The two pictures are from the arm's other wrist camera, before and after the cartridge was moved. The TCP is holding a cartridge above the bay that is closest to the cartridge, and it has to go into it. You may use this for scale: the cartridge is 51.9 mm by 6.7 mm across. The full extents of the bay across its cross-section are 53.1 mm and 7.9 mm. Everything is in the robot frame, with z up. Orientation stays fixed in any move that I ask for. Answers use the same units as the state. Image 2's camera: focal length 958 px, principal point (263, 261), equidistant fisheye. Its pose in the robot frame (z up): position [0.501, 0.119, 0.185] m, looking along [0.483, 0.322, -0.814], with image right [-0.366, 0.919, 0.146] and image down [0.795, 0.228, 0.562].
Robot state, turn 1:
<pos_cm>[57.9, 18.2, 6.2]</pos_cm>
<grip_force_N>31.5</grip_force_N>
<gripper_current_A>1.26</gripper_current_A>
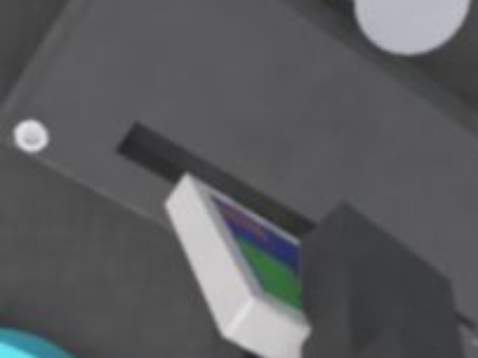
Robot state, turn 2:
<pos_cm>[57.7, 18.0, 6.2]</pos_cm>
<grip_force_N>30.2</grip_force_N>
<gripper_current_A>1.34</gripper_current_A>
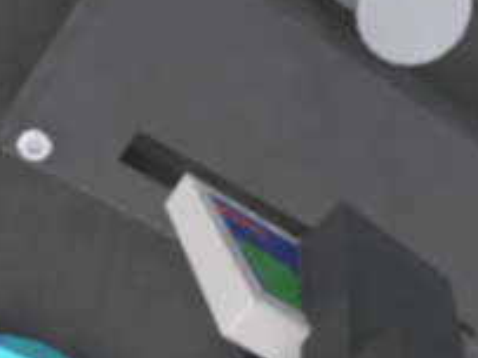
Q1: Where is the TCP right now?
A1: [57.7, 18.0, 6.2]

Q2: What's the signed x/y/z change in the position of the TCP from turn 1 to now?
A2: [-0.2, -0.2, 0.0]
